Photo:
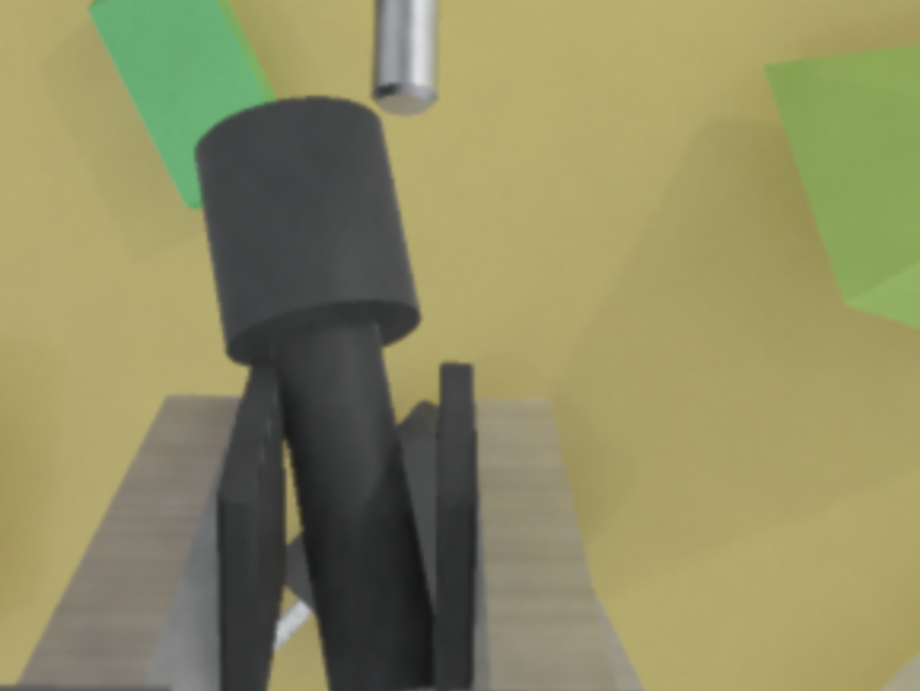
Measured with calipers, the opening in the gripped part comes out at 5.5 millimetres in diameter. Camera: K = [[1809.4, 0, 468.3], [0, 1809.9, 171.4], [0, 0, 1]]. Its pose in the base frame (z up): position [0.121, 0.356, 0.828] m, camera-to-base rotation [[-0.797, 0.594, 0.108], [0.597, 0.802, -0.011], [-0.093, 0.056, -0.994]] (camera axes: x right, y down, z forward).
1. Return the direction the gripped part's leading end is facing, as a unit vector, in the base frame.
[-0.34, -0.85, -0.40]
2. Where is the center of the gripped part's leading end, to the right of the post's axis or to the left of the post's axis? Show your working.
Leading end at [288, 137], post at [404, 105]
Gap along the axis ≈ 3.8 mm
Pushed straight on, it lands at [290, 90]
Its miss has a component of 113.8 px to the left
Scale that way ≈ 13.63 px/mm
Offset = 113.8 / 13.63 = 8.3 mm
Answer: Left
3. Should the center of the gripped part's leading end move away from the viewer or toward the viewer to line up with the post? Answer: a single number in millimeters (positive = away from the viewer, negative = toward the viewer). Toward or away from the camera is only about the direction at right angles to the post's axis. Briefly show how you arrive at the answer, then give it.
Leading end at [288, 137], post at [404, 105]
Gap along the axis ≈ 3.8 mm
Pushed straight on, it lands at [290, 90]
Its miss has a component of 10.2 px toward the viewer
Scale that way ≈ 5.79 px/mm
Offset = 10.2 / 5.79 = 1.8 mm
Answer: 1.8
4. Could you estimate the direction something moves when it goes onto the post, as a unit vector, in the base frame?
[-0.51, -0.74, -0.44]
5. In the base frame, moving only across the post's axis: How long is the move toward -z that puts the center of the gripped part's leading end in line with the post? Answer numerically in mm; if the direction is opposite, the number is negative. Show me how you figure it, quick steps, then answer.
Move to the right ≈ 8.3 mm, along [-0.76, 0.63, -0.16]
Move away from the viewer ≈ 1.8 mm, along [0.39, 0.25, -0.88]
z: 8.3 × -0.16 + 1.8 × -0.88 = -2.9 mm
Answer: 2.9
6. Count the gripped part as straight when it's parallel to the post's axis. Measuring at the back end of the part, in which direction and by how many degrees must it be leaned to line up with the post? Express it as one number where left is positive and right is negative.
+12°
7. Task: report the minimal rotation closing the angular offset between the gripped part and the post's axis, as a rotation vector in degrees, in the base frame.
[5, 3, -11]
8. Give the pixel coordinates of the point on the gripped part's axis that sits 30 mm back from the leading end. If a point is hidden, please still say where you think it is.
[362, 546]
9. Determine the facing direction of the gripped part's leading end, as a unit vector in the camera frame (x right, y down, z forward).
[-0.20, -0.91, 0.37]
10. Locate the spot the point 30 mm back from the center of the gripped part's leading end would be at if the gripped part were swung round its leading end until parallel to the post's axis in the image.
[265, 554]
